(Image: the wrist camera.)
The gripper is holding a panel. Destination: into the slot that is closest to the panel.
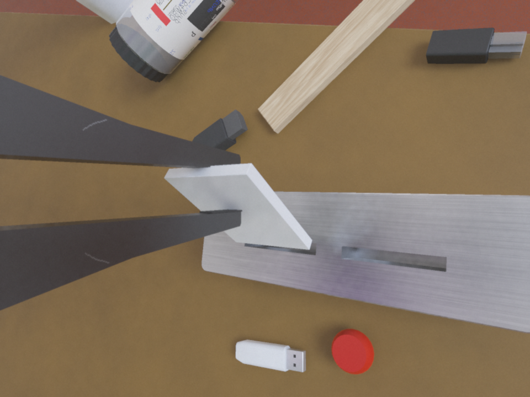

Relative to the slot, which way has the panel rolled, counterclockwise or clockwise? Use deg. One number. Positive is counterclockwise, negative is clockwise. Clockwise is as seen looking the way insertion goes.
0
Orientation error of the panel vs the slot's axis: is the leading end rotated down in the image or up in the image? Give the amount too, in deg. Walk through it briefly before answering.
Leading end at x=271, y=241
50 mm back along its center line: x=220, y=188
If it were straight, that would be at x=210, y=239
The difference has a component of 52.0 px up in the image
At about 2.31 px/mm, that's 52.0 / 2.31 = 22.5 mm
Its tail end leans asin(22.5 / 50) = 27° that way, so its leading end points down in the image
Final answer: 27° down
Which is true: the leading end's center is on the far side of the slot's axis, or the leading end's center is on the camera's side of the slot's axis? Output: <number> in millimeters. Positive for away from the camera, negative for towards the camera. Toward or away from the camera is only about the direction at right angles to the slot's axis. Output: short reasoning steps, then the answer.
Leading end at x=271, y=241, slot at x=278, y=244
Gap along the axis ≈ 15.1 mm
Pushed straight in, it lands at x=285, y=241
Its miss has a component of 6.9 px towards the camera
Scale that way ≈ 1.5 px/mm
Offset = 6.9 / 1.5 = 4.6 mm
Final answer: -4.6
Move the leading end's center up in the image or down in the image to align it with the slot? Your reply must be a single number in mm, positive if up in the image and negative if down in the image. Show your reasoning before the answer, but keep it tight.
Leading end at x=271, y=241, slot at x=278, y=244
Gap along the axis ≈ 15.1 mm
Pushed straight in, it lands at x=285, y=241
Its miss has a component of 3.3 px up in the image
Scale that way ≈ 1.73 px/mm
Offset = 3.3 / 1.73 = 1.9 mm
Final answer: -1.9
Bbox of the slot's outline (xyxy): [244, 235, 316, 255]
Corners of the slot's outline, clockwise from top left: x=245, y=235, x=316, y=243, x=315, y=255, x=244, y=246
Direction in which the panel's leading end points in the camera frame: [0.48, 0.56, 0.68]
